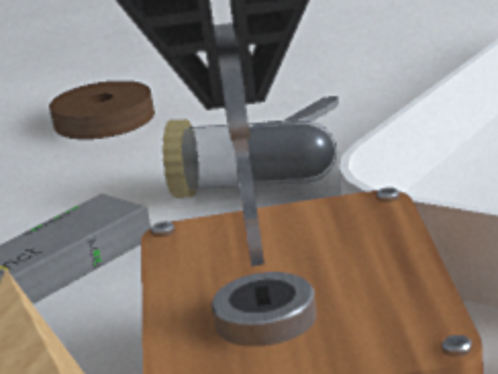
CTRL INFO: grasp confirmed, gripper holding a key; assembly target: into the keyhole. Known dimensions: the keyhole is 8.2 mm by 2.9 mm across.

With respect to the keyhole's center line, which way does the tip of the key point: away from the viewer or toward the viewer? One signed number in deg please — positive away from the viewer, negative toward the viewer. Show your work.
If it were straight, the key would be seen about 63° from end-on
It's seen about 63° from end-on
Its top leans 63 - 63 = 0°
Answer: 0
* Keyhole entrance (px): (262, 295)
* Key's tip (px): (257, 263)
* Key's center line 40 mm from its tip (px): (230, 77)
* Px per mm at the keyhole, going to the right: 4.8
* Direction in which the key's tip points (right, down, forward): [0.08, 0.89, 0.45]
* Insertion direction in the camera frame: [0.08, 0.88, 0.46]
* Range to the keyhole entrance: 25.7 cm
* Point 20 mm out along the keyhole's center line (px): (249, 209)
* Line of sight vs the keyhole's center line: 61°
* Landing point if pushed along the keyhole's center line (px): (262, 295)
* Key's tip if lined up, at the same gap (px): (257, 263)
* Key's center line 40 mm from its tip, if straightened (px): (230, 78)
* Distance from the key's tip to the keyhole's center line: 0.1 mm
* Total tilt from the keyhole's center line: 1°
